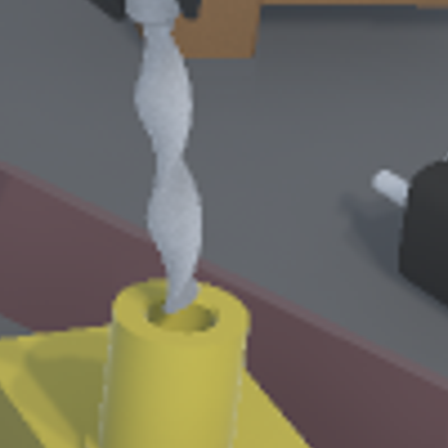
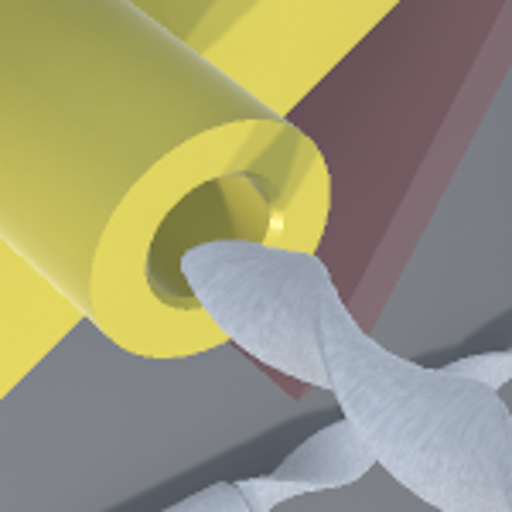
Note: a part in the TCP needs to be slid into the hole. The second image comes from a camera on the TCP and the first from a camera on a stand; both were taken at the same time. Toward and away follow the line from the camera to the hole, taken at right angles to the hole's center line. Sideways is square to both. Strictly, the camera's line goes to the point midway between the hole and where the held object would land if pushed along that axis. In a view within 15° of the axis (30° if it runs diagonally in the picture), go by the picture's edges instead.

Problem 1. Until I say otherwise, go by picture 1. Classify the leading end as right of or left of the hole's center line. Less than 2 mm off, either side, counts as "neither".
neither
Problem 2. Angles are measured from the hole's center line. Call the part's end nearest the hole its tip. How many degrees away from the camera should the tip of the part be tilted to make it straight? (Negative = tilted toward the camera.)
-5°
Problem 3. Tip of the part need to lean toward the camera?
Yes
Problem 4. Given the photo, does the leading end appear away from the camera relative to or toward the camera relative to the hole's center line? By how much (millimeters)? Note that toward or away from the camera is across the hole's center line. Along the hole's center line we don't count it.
toward, 0.8 mm
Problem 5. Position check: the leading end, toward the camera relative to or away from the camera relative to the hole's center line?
toward
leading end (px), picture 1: (181, 299)
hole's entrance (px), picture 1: (181, 312)
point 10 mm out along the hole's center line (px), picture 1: (187, 257)
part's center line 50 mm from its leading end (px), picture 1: (156, 26)
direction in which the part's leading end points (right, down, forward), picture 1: [0.05, 0.89, 0.45]
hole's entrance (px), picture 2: (217, 241)
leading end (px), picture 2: (230, 262)
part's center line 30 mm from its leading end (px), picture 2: (453, 439)
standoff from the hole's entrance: 2.9 mm
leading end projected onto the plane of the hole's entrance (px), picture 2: (208, 244)
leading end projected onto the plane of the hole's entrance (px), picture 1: (180, 315)
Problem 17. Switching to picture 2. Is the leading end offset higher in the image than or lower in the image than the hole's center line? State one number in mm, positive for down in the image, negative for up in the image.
0.6
